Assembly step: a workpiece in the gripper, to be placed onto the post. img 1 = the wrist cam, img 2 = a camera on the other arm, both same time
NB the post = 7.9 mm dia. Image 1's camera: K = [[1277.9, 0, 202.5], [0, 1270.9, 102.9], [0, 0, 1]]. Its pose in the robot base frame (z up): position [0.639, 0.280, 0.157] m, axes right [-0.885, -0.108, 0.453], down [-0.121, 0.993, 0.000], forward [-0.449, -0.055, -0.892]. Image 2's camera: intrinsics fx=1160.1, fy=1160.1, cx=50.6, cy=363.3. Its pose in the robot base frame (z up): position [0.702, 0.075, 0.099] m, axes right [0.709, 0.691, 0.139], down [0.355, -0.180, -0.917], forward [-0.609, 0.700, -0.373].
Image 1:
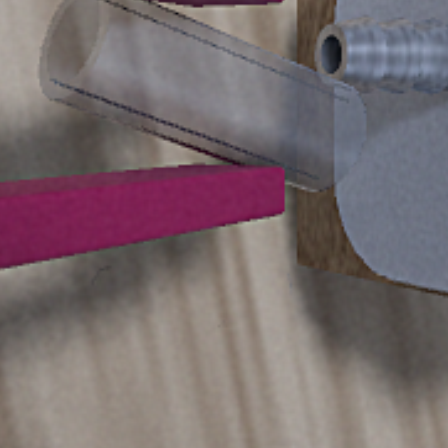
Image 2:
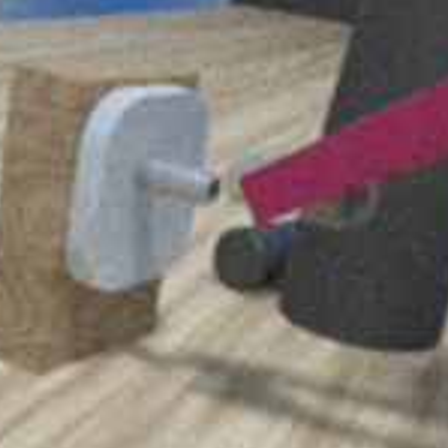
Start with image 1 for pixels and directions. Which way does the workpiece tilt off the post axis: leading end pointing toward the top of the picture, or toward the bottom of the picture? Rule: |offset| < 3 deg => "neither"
down
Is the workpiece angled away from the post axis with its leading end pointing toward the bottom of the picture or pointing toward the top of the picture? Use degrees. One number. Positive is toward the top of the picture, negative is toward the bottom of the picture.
-18
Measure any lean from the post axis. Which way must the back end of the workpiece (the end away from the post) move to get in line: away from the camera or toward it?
Away from the camera
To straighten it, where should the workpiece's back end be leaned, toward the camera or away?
It should be leaned away from the camera.
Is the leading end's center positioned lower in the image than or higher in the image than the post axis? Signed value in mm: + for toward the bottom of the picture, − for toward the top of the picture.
+8.3
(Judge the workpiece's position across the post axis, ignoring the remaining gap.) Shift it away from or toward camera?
Away
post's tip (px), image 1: [331, 54]
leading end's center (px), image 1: [328, 138]
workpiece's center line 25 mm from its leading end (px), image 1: [117, 56]
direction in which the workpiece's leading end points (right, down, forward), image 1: [0.79, 0.30, 0.54]
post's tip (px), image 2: [213, 191]
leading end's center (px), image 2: [243, 177]
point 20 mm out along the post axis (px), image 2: [303, 217]
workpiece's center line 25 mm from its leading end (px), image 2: [337, 196]
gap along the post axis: 1.9 mm
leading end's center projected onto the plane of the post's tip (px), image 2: [235, 175]
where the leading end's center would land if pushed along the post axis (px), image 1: [344, 137]
